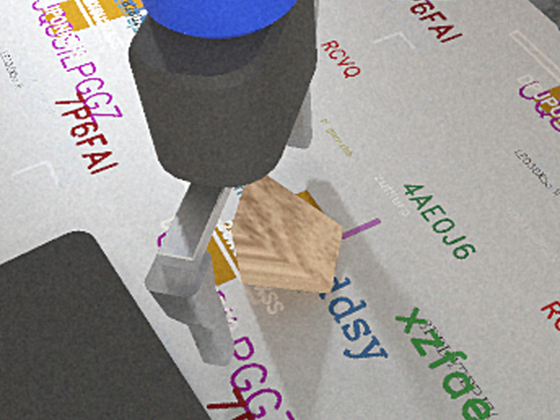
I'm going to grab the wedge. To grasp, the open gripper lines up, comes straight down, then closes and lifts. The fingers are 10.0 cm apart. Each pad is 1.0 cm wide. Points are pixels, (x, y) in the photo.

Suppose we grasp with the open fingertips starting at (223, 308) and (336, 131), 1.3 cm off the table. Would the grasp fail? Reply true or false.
false
